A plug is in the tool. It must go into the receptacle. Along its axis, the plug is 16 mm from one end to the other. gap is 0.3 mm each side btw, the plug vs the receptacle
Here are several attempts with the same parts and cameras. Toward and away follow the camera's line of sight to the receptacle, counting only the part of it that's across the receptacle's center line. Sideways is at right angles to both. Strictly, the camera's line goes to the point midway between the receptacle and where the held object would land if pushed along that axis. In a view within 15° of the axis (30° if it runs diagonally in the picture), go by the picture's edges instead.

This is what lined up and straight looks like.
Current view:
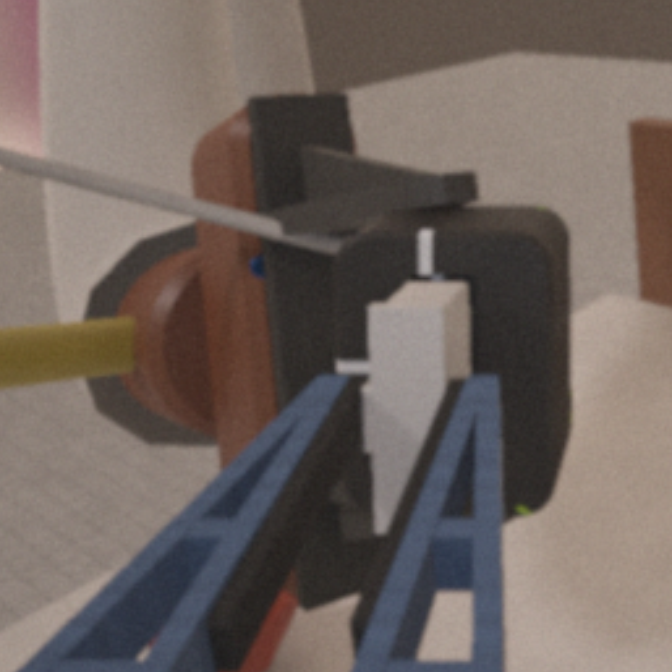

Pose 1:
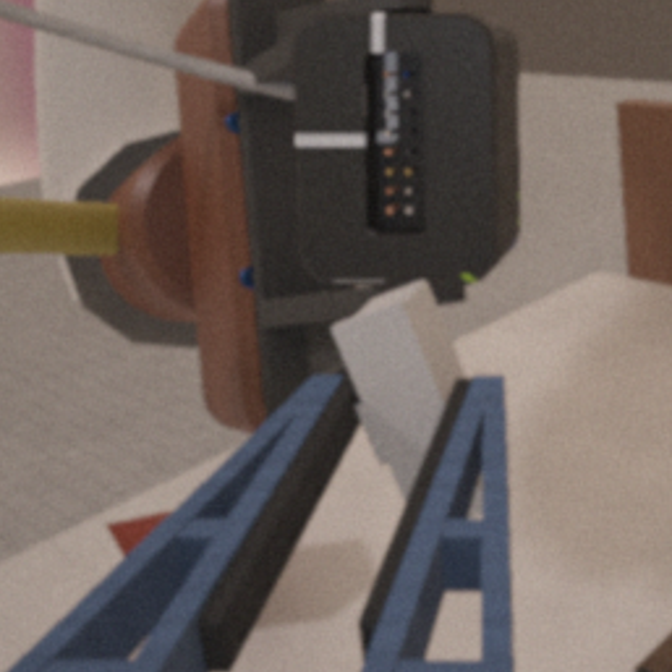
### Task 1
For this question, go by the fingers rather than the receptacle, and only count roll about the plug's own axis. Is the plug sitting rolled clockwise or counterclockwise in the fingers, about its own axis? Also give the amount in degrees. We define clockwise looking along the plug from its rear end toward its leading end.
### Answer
counterclockwise, 21°
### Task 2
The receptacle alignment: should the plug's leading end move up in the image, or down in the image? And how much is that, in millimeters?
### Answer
up, 31.1 mm
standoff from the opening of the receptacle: 16.2 mm

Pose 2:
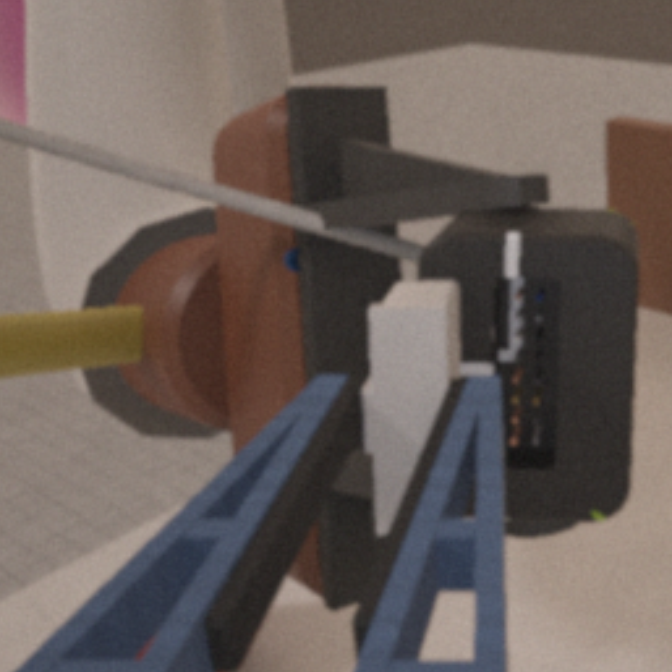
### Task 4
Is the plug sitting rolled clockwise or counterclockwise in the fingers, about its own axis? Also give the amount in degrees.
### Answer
0°
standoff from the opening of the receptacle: 1.4 mm

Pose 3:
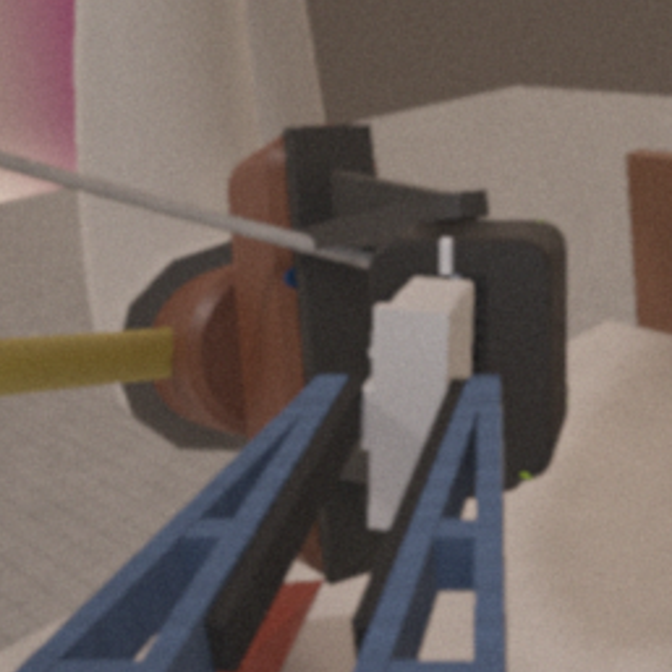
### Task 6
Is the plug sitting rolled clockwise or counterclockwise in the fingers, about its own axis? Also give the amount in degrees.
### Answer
clockwise, 4°
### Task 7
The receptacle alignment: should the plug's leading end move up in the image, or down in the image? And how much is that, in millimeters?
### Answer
down, 6.3 mm
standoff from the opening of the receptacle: 29.1 mm

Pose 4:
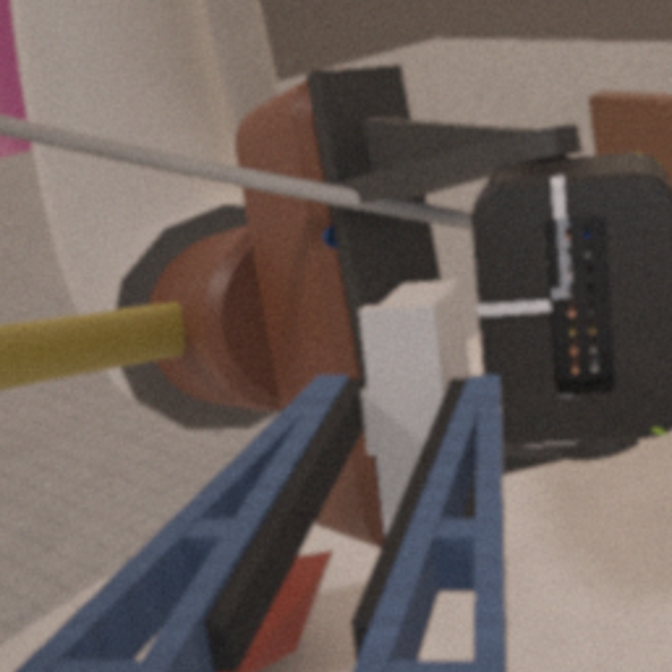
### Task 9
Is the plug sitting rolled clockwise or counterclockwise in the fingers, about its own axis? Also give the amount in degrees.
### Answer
counterclockwise, 5°
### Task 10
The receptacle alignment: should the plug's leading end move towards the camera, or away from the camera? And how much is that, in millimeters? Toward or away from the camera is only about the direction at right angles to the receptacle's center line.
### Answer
towards, 10.9 mm
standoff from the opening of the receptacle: 12.2 mm

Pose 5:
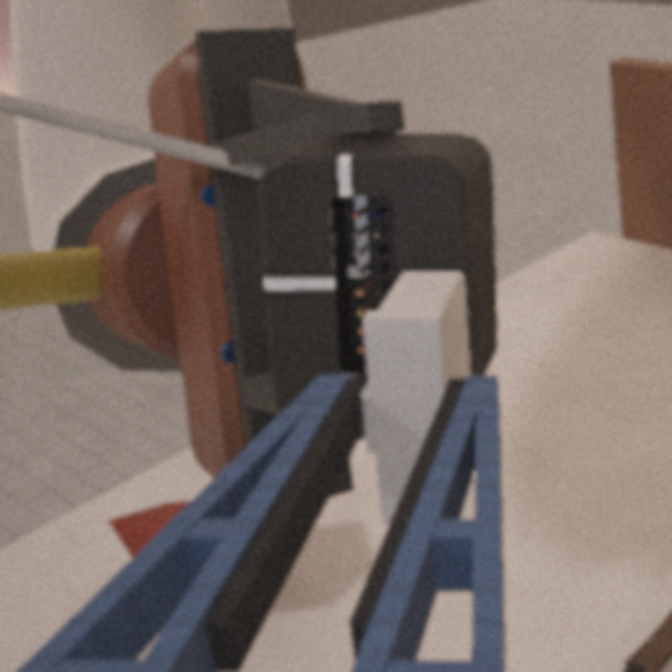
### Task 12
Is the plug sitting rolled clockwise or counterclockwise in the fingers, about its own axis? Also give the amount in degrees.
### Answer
0°
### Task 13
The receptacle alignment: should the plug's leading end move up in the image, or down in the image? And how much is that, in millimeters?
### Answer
up, 6.8 mm
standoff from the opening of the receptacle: 12.3 mm

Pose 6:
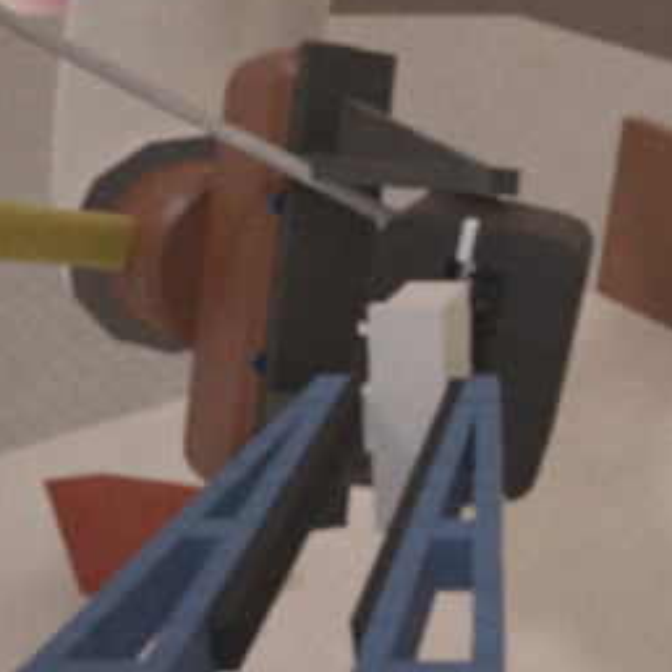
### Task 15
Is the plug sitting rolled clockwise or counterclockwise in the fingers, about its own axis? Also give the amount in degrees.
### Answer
0°
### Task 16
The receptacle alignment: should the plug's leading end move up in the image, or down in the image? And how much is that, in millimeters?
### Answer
down, 0.1 mm
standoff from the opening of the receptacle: 10.6 mm

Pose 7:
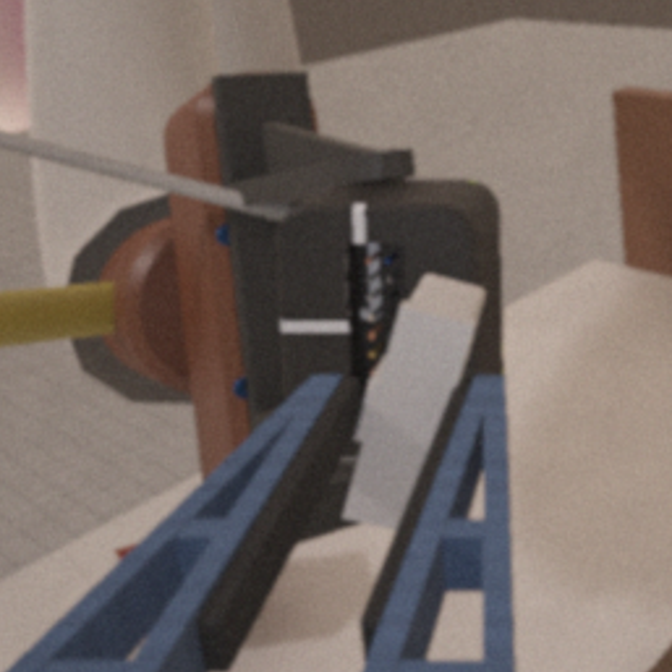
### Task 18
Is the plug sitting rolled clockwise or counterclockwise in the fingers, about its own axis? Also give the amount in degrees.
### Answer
clockwise, 17°
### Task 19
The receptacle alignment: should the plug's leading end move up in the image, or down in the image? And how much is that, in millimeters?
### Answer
down, 0.1 mm
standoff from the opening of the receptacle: 17.3 mm
